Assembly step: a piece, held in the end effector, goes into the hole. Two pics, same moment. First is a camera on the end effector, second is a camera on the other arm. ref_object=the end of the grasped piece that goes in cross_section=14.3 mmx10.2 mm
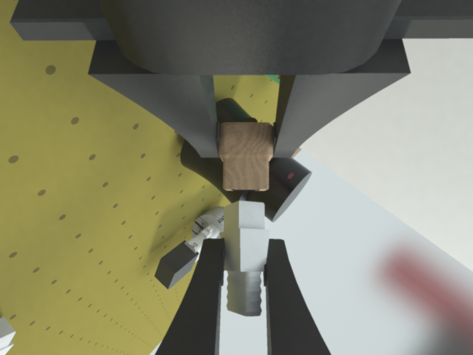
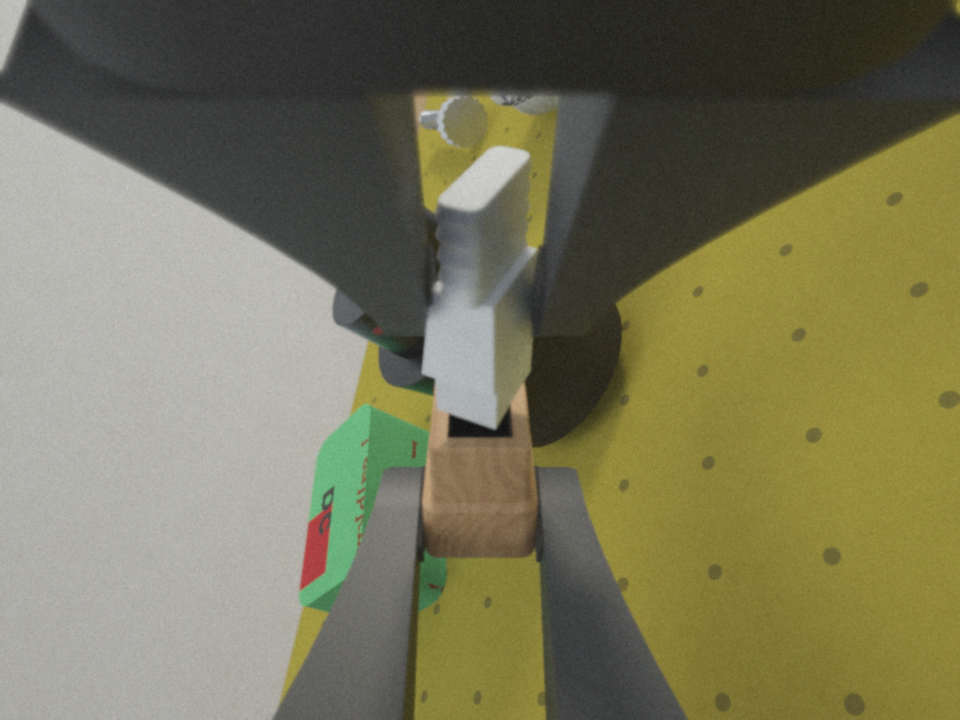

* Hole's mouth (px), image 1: [245, 190]
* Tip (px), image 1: [243, 204]
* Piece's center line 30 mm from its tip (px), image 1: [243, 287]
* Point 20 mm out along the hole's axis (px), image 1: [245, 242]
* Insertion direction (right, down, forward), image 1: [0.01, -1.00, 0.06]
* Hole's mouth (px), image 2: [480, 411]
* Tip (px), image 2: [485, 391]
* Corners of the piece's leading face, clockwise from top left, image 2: [475, 358], [527, 374], [495, 429], [439, 410]
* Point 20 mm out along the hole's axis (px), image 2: [480, 306]
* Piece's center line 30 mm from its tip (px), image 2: [485, 233]
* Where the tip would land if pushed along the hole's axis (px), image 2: [484, 419]
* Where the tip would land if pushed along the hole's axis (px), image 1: [243, 189]
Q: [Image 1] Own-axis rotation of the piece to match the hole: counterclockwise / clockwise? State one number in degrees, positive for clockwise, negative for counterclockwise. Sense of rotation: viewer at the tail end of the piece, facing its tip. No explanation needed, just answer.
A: -25
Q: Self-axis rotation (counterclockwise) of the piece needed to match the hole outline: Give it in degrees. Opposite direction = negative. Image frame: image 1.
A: 25
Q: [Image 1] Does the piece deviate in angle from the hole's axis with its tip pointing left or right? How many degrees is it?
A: 0°
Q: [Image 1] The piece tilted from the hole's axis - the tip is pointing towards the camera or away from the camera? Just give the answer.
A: Away
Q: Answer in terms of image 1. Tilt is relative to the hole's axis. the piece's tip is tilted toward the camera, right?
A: no
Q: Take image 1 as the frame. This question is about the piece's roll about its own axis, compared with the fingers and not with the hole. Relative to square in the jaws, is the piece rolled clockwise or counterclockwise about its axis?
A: Clockwise
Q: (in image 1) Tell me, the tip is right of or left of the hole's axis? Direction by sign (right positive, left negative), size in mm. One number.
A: -1
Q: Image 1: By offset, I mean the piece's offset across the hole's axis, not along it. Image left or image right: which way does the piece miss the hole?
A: Image left
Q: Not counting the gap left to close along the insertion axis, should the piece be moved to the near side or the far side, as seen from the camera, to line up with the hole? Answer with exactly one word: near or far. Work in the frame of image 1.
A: far
